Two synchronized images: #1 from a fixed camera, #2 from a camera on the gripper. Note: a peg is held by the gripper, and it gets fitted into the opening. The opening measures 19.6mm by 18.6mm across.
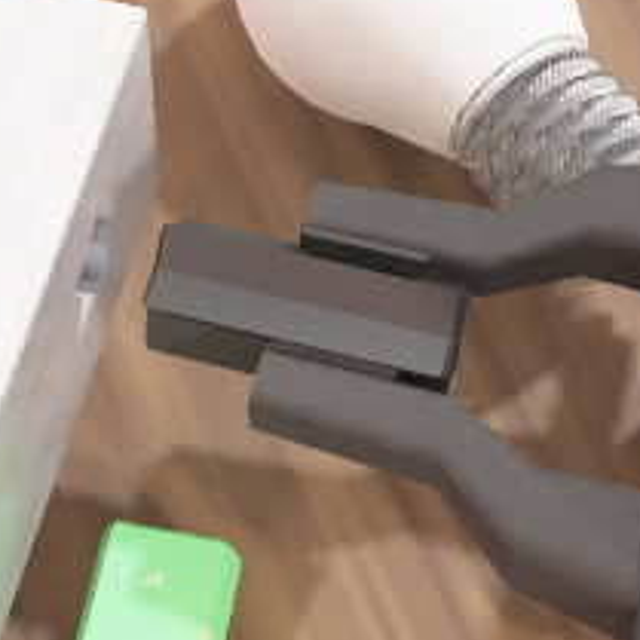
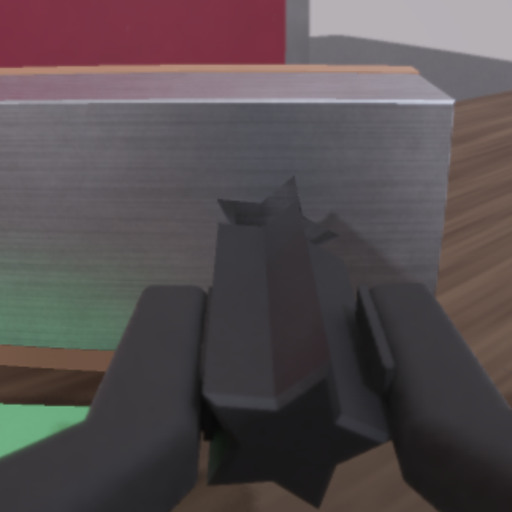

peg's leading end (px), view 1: (157,276)
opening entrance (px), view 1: (95,262)
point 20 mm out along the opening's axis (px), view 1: (240,297)
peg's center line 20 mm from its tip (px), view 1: (304,311)
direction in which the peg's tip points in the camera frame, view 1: [-0.96, -0.20, 0.18]
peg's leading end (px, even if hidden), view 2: (274,258)
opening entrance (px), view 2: (271,236)
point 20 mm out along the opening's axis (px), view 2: (277,298)
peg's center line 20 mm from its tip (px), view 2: (281,331)
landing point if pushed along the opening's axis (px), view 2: (272,234)
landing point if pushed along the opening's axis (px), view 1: (95,261)
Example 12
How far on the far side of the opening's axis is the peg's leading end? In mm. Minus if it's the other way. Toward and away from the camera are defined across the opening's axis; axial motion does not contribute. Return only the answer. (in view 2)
0
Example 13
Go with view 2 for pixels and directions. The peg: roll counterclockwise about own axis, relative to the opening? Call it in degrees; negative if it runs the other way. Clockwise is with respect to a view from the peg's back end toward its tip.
0
